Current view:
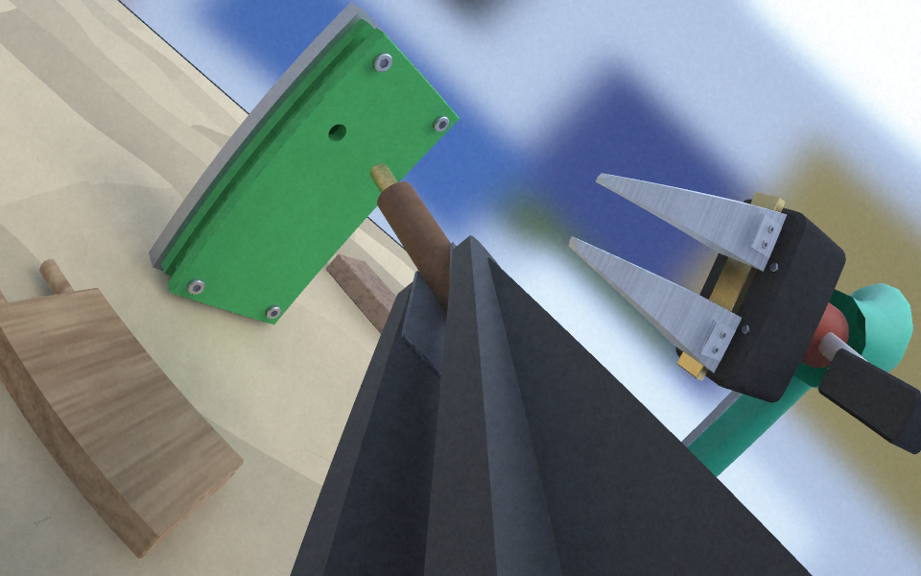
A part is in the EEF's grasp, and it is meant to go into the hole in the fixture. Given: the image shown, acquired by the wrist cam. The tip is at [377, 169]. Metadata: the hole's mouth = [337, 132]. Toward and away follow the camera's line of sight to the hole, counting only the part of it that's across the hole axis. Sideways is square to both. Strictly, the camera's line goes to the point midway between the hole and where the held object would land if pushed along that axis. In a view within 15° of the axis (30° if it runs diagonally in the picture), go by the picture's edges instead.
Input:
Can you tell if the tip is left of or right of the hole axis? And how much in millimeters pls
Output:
1 mm right
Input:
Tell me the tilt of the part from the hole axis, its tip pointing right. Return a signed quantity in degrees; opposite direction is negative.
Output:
8
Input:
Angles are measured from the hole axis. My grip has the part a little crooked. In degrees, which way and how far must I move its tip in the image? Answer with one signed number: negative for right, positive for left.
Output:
8°
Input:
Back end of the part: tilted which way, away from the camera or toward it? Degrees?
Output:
Away from the camera, 8°
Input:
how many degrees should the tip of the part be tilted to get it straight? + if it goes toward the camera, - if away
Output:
-8°
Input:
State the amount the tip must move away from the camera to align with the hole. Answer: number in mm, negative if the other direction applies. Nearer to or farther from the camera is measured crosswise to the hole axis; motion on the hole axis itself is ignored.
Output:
0
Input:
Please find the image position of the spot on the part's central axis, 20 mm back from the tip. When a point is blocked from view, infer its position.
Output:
[418, 232]
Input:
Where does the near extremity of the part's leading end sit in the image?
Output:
[374, 166]
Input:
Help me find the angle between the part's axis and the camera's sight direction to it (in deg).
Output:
53
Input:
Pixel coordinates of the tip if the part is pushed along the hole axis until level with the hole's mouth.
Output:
[339, 129]
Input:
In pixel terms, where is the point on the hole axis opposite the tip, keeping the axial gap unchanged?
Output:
[375, 174]
